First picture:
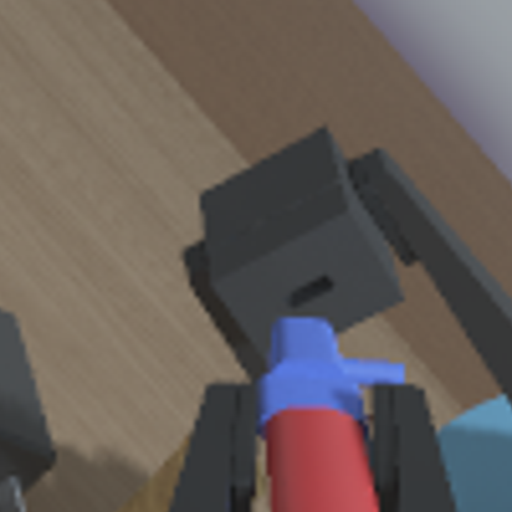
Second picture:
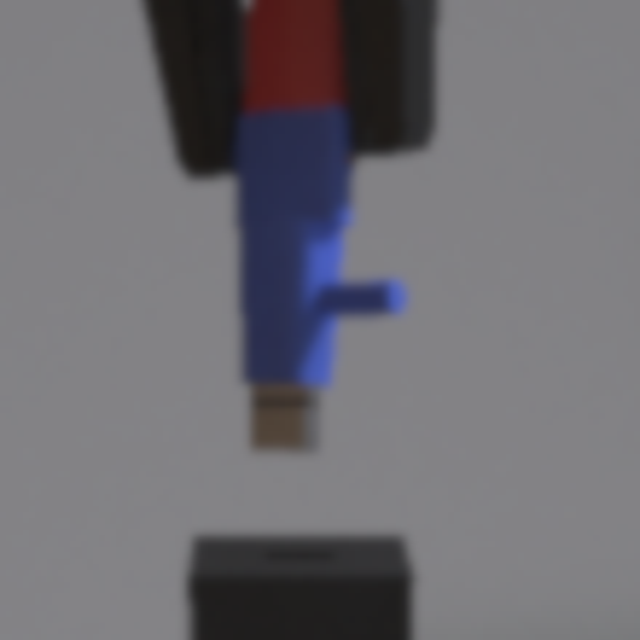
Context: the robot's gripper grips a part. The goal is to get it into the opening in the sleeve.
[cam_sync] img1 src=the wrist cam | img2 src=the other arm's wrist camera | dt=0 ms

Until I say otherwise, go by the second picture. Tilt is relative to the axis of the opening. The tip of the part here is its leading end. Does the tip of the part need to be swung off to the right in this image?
Yes.

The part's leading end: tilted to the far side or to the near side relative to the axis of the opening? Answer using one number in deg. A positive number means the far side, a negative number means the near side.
-12

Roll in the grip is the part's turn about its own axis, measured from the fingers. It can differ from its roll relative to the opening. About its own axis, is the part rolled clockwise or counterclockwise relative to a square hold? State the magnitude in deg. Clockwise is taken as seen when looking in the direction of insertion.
Unclear from this view: probably between 20° clockwise and 9° counterclockwise. A closer look or another angle would help.

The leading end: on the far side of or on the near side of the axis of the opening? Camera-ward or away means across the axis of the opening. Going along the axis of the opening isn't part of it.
far side

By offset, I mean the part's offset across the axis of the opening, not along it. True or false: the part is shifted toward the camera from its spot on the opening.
False

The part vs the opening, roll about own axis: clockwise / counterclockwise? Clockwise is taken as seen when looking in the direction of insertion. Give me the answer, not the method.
clockwise

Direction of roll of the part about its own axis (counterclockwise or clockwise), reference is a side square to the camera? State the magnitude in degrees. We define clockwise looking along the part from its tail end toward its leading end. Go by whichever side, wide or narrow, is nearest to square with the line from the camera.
Can't tell exactly from this view: somewhere between 42° clockwise and 2° clockwise. A closer look or another angle would help.

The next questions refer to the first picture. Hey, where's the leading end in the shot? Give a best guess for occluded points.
(298, 324)

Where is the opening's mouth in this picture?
(308, 292)

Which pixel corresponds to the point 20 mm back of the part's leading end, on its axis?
(307, 391)

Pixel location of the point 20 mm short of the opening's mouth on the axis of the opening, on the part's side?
(328, 383)

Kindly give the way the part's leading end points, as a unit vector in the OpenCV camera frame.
[-0.06, -0.43, 0.90]

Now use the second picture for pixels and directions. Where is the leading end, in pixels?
(283, 451)

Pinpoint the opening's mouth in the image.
(299, 554)

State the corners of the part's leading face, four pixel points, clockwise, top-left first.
(248, 450), (305, 451), (318, 453), (262, 451)

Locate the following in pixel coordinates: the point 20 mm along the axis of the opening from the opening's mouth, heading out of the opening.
(298, 335)

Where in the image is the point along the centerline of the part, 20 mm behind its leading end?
(291, 229)

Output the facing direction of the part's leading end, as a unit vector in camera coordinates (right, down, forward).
[-0.04, 0.99, 0.11]

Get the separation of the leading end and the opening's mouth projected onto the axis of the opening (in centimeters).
0.91

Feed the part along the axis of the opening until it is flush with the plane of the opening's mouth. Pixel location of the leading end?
(284, 548)

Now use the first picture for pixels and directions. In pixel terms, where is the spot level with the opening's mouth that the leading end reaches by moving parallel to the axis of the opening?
(290, 284)

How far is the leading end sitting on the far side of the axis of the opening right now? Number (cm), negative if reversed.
-0.18

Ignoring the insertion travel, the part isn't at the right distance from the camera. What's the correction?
Move it farther from the camera.

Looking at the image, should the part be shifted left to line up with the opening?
No
